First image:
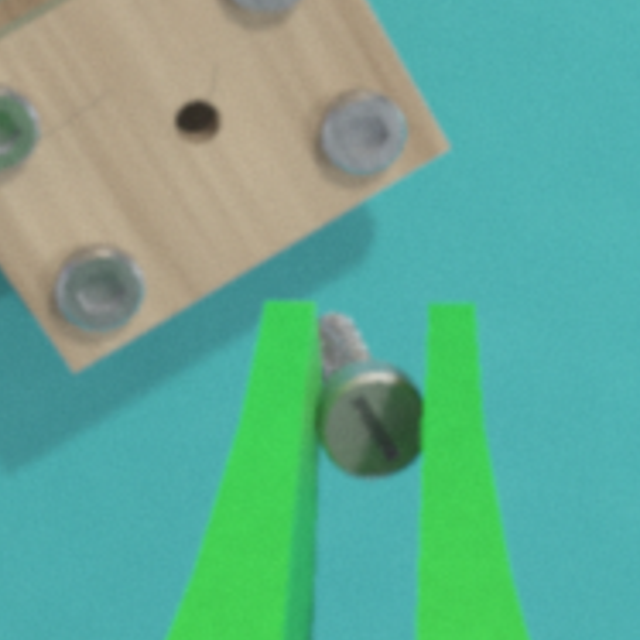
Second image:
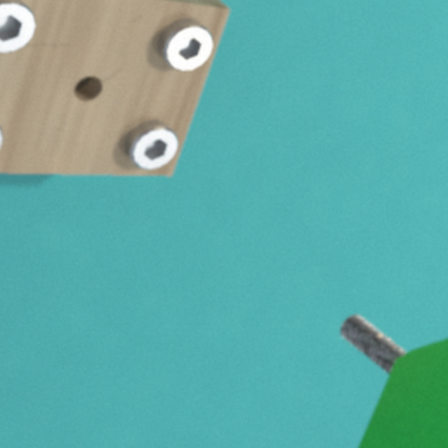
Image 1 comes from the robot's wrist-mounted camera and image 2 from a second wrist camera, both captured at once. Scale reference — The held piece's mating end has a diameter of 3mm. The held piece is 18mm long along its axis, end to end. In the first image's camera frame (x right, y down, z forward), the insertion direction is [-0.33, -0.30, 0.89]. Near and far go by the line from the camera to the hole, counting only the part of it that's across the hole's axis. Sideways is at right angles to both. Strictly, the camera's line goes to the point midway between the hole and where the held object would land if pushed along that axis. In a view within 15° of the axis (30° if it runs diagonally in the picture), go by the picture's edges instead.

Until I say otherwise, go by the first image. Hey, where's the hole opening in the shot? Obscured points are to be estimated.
(197, 122)
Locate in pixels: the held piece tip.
(331, 337)
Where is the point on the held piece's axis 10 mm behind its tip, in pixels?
(354, 385)
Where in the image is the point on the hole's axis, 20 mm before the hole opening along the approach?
(237, 200)
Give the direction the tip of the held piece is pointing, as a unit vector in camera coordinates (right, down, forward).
[-0.27, -0.19, 0.94]
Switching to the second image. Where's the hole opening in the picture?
(88, 88)
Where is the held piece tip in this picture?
(350, 325)
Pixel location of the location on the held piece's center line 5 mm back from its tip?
(379, 348)
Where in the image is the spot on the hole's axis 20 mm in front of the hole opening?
(167, 172)
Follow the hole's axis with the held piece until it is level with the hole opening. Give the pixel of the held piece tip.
(104, 71)
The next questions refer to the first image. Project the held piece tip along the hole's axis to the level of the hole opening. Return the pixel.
(196, 85)
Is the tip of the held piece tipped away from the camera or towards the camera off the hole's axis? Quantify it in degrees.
7° away
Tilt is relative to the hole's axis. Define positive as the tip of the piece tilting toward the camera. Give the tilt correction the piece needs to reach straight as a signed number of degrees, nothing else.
7
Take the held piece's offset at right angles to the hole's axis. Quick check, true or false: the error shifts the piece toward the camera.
True
